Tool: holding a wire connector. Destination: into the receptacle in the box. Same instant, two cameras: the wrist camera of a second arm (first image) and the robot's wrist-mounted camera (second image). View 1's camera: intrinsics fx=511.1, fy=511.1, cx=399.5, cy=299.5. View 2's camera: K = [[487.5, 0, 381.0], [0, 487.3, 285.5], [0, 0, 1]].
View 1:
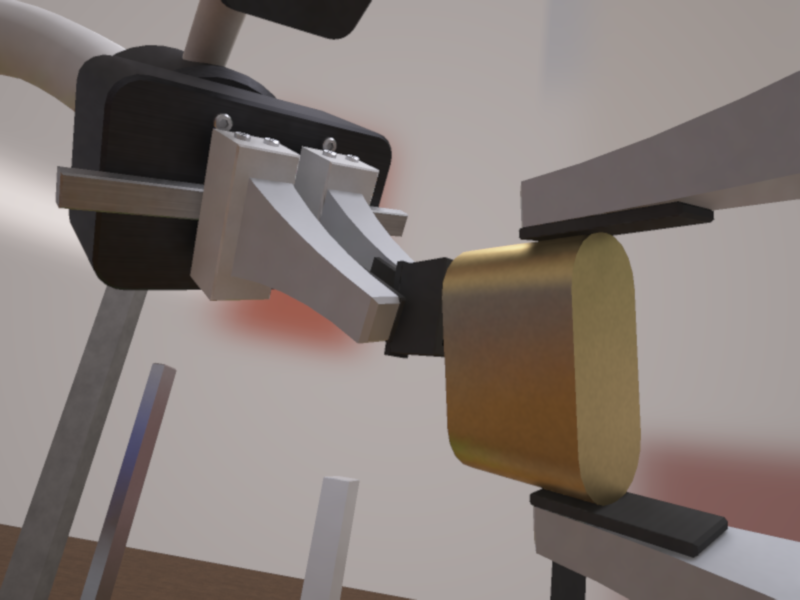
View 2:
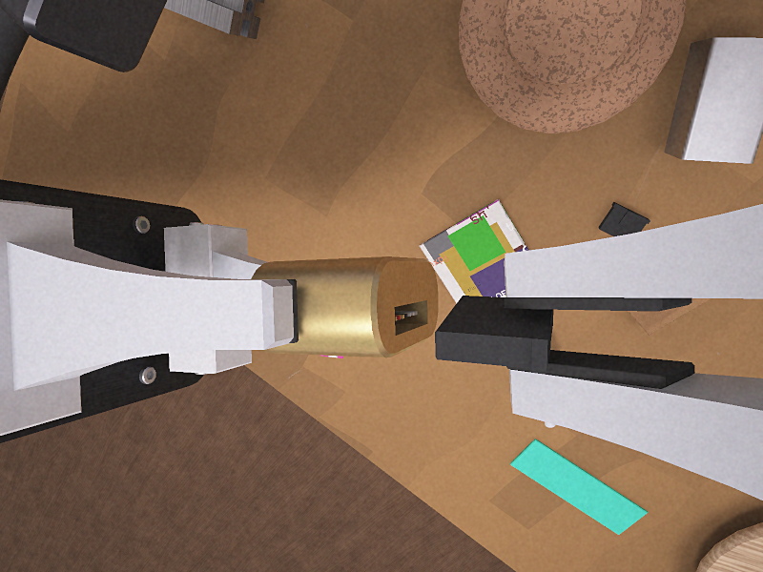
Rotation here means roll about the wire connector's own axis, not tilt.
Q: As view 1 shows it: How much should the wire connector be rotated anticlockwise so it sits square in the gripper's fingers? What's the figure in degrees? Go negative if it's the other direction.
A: 13.1
